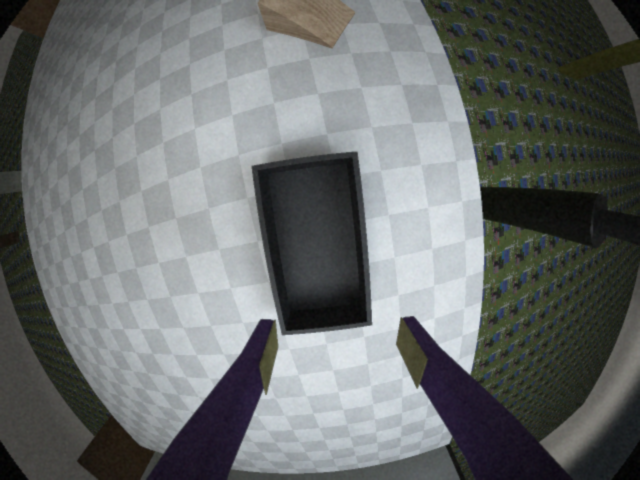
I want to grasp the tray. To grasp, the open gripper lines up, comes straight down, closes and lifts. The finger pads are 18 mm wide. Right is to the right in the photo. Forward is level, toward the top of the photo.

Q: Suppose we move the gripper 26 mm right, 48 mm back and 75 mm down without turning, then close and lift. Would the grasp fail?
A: Yes

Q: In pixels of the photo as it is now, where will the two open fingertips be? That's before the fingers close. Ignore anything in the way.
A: [324, 330] and [393, 327]

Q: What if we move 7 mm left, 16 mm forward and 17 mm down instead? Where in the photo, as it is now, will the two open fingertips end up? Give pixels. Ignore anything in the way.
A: [268, 292] and [381, 292]

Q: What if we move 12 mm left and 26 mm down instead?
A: [264, 309] and [366, 309]

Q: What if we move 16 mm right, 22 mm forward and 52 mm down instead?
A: [310, 263] and [399, 262]

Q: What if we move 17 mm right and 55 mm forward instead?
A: [308, 226] and [441, 227]

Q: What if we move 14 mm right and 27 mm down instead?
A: [306, 309] and [405, 306]

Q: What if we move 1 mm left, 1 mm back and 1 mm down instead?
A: [275, 333] and [394, 331]

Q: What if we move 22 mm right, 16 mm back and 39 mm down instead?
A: [320, 321] and [408, 317]

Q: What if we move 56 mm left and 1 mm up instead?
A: [182, 325] and [290, 335]
